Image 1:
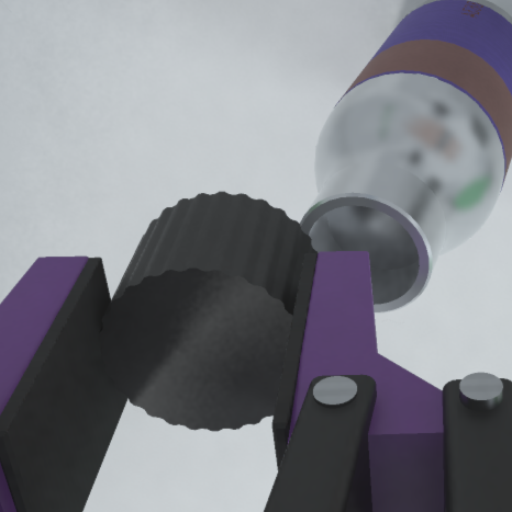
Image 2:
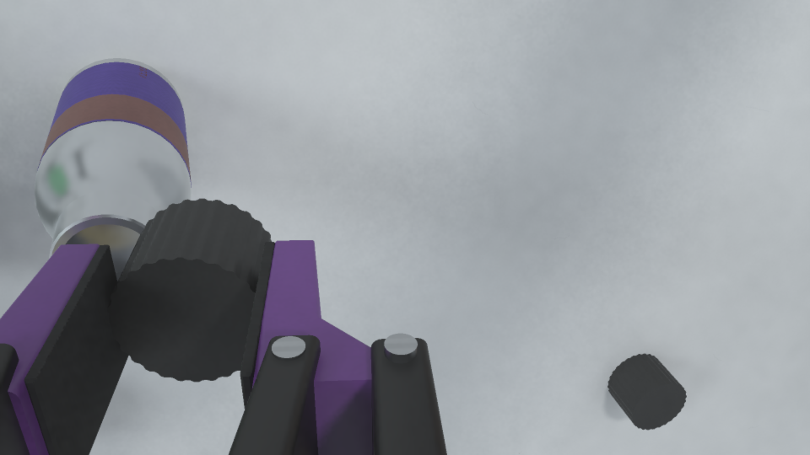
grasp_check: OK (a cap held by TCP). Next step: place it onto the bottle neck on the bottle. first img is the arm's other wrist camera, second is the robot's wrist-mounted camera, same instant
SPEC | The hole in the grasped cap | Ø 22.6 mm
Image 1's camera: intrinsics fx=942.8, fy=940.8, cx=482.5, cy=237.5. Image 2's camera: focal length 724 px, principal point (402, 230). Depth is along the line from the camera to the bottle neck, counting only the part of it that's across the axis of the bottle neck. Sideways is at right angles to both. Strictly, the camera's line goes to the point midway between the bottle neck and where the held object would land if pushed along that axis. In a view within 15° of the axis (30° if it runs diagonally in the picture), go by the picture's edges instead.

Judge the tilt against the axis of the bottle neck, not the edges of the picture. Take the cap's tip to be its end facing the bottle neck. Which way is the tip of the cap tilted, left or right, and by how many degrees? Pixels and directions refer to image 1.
Left, 10.9 degrees

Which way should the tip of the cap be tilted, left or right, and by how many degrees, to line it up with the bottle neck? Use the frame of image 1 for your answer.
Right, 10.9 degrees

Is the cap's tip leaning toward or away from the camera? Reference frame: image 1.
It's leaning away from the camera.

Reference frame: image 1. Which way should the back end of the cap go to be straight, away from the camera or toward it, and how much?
Away from the camera, 7.0 degrees.

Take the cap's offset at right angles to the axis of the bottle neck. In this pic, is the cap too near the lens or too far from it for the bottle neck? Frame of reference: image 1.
Too far

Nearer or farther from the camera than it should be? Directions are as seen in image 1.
farther

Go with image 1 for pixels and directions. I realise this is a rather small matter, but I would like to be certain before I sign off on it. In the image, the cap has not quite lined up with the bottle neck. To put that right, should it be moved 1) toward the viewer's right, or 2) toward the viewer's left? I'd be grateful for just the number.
1

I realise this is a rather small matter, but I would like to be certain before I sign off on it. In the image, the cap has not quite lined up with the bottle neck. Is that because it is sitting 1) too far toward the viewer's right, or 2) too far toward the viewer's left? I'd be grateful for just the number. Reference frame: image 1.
2

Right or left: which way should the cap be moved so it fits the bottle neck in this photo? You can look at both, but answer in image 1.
right
